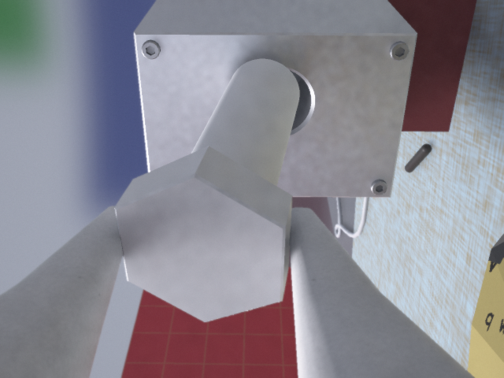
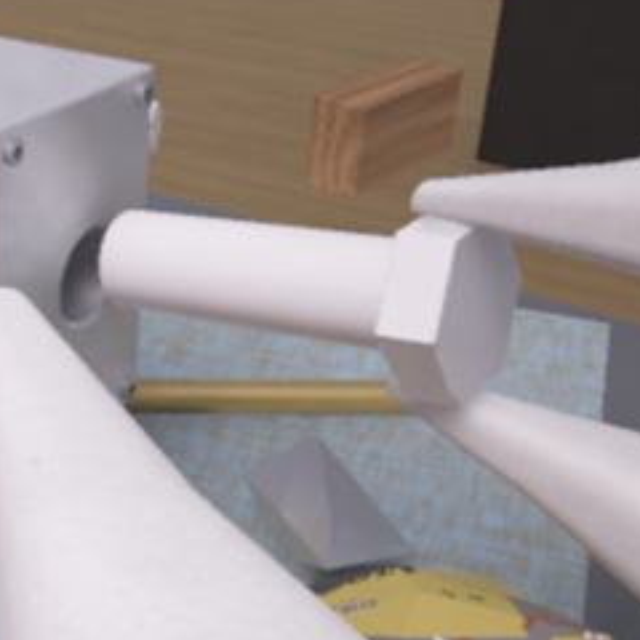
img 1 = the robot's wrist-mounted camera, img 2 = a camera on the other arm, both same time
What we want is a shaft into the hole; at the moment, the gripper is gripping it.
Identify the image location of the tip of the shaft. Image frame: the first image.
[264, 93]
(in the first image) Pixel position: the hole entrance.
[276, 103]
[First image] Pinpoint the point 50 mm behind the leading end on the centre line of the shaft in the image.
[233, 171]
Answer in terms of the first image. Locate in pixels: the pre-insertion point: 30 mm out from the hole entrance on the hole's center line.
[279, 140]
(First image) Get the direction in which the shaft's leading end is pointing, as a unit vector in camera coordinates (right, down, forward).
[0.19, -0.56, 0.81]
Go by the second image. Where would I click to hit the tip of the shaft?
[129, 258]
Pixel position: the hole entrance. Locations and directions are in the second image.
[91, 276]
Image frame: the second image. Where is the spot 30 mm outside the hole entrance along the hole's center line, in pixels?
[199, 310]
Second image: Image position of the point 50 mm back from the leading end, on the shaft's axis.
[318, 284]
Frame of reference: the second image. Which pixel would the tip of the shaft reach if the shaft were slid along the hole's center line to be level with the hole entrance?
[106, 251]
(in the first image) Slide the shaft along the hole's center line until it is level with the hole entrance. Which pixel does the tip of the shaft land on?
[264, 85]
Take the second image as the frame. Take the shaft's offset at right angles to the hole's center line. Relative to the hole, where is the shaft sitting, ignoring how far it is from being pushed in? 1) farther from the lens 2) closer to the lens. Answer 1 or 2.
1
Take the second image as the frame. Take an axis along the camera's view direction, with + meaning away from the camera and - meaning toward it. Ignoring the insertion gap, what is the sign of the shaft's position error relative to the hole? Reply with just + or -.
+
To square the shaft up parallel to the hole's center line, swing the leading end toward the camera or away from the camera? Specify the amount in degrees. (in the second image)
Toward, 7°
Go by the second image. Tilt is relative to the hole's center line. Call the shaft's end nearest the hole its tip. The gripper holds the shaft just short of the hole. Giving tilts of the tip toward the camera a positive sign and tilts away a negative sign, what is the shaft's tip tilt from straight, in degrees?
-7°
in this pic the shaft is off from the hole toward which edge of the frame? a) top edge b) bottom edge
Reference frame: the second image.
a
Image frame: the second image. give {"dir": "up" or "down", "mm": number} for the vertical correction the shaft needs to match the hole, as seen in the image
{"dir": "down", "mm": 7}
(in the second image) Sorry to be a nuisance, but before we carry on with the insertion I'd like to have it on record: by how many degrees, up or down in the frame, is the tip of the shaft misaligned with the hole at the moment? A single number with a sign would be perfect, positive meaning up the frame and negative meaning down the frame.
-7°
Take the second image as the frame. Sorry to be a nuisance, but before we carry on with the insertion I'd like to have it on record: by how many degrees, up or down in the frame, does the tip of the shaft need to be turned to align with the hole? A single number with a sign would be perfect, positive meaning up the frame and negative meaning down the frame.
+7°
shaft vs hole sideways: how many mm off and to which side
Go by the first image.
4 mm, left
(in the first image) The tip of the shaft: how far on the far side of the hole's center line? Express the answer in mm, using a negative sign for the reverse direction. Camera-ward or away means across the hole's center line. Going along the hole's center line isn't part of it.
-7
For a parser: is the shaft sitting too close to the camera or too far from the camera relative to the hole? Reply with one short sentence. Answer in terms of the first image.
It is too close to the camera.
